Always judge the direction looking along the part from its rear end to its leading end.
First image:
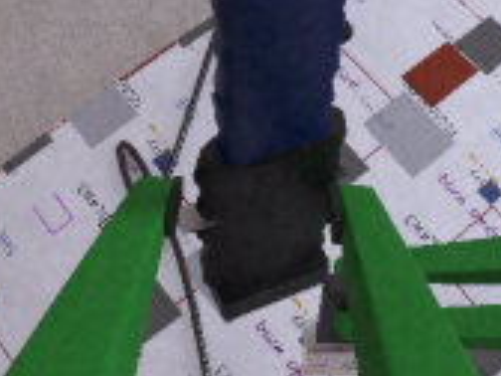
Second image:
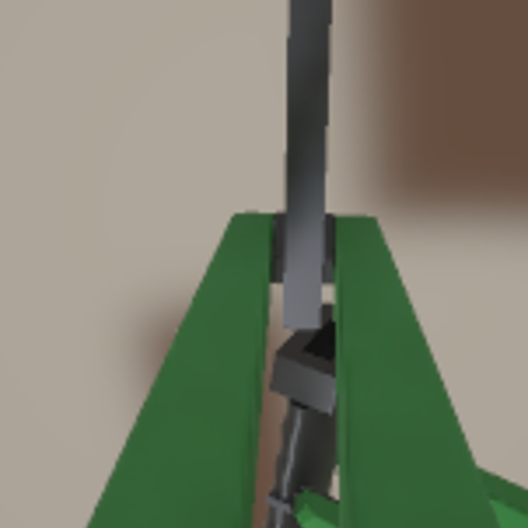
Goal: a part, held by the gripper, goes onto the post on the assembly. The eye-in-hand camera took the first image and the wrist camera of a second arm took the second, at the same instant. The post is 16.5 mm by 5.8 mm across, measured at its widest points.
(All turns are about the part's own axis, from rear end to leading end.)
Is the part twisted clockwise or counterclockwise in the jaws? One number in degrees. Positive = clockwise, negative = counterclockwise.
-26
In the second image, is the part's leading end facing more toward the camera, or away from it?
Toward
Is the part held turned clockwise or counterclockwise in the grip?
Counterclockwise
